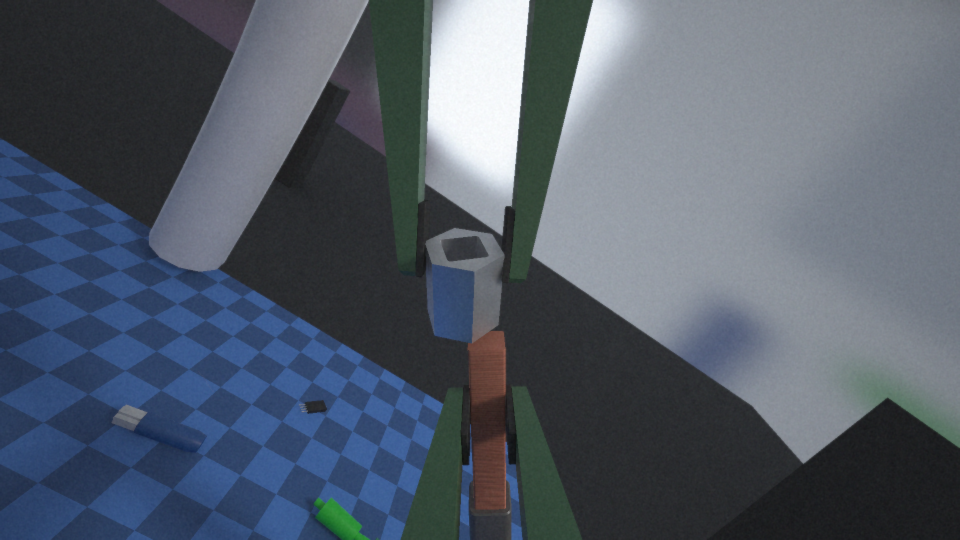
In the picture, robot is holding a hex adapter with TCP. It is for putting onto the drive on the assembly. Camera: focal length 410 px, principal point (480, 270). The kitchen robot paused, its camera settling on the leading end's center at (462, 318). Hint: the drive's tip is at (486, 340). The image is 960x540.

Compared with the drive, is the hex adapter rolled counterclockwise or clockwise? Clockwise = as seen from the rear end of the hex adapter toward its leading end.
Counterclockwise

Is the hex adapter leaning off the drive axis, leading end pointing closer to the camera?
No

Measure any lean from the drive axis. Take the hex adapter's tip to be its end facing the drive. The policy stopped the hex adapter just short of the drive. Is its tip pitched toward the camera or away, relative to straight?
Its tip is pitched away from the camera.

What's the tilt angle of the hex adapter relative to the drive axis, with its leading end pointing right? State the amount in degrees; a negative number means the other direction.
-3

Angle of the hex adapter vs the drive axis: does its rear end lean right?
Yes

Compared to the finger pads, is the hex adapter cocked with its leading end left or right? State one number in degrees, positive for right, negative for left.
2

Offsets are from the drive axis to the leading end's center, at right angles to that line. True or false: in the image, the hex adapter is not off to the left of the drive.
False

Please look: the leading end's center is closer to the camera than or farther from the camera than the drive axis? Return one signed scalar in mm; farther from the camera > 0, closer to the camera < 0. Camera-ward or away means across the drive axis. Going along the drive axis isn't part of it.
6

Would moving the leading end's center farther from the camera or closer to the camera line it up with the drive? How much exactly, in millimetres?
6 mm closer
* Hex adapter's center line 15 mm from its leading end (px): (463, 284)
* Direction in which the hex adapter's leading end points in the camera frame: [-0.04, 0.82, 0.58]
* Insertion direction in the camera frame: [0.02, 0.93, 0.35]
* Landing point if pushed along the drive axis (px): (463, 332)
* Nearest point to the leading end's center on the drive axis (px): (486, 325)
